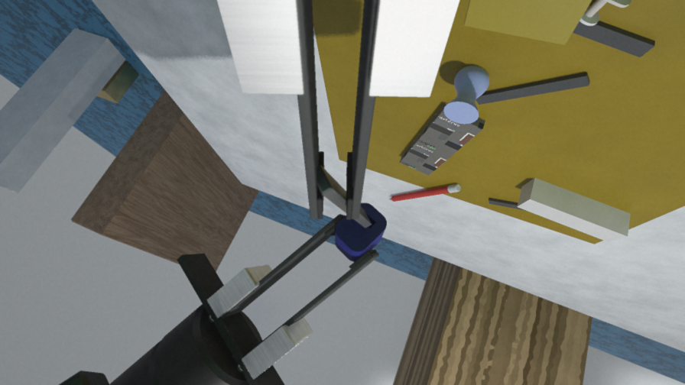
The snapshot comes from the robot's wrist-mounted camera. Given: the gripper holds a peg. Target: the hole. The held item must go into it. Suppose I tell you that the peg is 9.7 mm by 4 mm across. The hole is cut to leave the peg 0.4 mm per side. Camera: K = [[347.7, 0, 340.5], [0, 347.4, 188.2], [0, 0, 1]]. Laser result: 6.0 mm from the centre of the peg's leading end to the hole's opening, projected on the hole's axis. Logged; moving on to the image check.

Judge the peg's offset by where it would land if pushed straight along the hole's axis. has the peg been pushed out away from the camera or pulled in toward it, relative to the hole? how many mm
pulled in toward the camera, 2 mm
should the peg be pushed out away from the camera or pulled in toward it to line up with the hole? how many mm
pushed out away from the camera, 2 mm
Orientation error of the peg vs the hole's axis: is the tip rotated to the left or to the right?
Right
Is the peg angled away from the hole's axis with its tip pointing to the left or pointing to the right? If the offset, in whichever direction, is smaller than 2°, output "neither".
Right
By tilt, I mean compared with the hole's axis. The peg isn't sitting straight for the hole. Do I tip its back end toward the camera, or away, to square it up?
Away
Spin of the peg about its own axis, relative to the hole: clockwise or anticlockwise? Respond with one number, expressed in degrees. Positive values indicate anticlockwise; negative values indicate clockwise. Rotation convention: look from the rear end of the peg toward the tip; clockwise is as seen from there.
-19
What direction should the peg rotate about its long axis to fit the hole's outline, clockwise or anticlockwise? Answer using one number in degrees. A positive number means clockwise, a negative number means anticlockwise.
-19
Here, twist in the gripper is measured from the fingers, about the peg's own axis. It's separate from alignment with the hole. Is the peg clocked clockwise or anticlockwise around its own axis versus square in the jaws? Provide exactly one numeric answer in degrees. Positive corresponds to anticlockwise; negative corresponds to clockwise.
28
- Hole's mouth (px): x=366, y=218
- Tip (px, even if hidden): x=364, y=218
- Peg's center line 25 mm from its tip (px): x=355, y=210
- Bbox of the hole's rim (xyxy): [356, 209, 376, 227]
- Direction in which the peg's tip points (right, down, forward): [0.24, 0.24, 0.94]
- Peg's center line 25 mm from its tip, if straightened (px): x=368, y=200
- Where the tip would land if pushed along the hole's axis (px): x=363, y=222
